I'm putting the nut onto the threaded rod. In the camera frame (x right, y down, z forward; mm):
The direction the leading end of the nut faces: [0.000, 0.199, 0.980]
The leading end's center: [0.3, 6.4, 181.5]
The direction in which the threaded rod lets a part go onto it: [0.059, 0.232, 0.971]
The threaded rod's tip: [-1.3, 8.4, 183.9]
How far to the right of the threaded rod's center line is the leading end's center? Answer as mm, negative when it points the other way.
1.7
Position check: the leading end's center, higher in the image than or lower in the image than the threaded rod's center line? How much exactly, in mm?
higher, 1.4 mm
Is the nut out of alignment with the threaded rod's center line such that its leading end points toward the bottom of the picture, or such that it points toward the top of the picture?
up
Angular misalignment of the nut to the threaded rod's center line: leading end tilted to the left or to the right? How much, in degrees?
left, 3°
